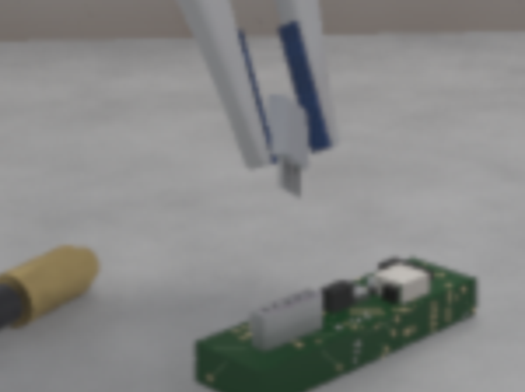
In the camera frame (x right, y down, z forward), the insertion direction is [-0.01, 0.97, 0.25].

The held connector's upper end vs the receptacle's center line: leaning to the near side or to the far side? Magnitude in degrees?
Far side, 30°

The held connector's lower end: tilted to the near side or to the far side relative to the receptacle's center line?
Near side

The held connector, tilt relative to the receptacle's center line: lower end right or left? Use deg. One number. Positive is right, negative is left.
0

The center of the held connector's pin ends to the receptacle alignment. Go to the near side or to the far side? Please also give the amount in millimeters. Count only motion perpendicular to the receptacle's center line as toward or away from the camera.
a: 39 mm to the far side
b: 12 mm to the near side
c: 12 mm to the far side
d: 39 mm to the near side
d

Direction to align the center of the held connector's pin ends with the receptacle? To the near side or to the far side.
Near side

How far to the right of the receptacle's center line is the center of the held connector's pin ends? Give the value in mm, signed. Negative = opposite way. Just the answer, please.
+1

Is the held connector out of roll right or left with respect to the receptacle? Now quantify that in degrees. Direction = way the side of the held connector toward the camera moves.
Can't tell exactly from this view: probably between 5° right and 34° right. A closer look or another angle would help.

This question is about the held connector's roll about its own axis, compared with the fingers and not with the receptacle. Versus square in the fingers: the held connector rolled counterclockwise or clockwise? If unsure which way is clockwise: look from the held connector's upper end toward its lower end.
Counterclockwise
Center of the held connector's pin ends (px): [289, 192]
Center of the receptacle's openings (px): [287, 300]
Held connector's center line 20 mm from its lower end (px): [288, 119]
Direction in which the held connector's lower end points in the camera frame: [0.03, 0.96, -0.26]
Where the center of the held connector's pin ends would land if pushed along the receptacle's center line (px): [290, 243]
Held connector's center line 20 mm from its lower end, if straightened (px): [289, 118]
